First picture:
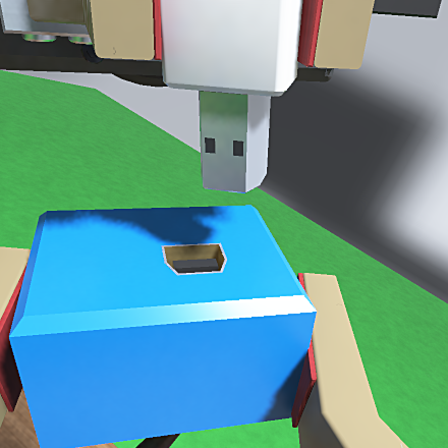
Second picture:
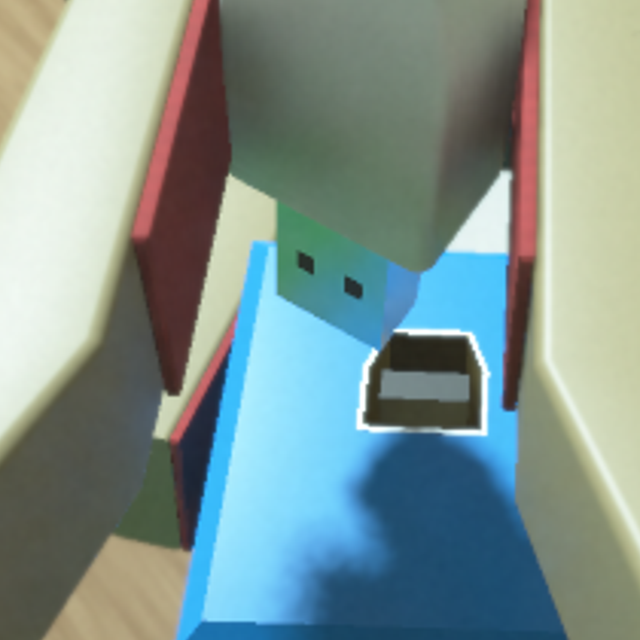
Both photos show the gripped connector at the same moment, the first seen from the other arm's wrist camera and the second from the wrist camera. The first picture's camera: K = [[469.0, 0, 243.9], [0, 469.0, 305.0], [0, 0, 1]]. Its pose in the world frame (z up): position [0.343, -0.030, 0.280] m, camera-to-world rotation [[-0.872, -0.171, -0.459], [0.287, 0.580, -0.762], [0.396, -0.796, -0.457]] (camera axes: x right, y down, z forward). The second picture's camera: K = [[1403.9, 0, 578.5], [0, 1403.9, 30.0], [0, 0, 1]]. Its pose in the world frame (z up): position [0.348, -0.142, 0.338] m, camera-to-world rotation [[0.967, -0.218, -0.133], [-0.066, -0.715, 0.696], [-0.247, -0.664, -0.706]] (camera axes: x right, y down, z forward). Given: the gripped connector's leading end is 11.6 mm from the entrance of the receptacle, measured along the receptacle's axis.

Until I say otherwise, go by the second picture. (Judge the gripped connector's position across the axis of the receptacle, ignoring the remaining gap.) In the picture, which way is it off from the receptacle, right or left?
left
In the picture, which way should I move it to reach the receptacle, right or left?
right
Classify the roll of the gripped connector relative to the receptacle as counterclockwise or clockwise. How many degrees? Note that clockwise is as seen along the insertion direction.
27° clockwise
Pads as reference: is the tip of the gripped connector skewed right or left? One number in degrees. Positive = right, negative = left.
-3
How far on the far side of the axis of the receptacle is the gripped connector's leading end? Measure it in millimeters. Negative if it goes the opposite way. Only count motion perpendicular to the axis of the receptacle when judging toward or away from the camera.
0.4
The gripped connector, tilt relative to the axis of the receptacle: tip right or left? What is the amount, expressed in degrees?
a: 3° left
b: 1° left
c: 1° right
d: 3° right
a
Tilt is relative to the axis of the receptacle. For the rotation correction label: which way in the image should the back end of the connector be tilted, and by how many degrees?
Left, 3°
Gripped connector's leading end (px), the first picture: (231, 181)
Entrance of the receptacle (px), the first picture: (195, 258)
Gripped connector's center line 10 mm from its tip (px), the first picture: (232, 101)
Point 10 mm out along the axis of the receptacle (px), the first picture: (196, 193)
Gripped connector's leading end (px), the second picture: (358, 285)
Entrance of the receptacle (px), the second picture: (425, 380)
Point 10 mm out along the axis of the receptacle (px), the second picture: (428, 302)
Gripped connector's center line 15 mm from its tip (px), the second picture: (368, 141)
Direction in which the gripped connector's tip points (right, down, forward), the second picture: [-0.15, 0.69, 0.71]
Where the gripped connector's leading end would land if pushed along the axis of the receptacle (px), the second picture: (360, 376)
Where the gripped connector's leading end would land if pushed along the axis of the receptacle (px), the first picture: (226, 257)
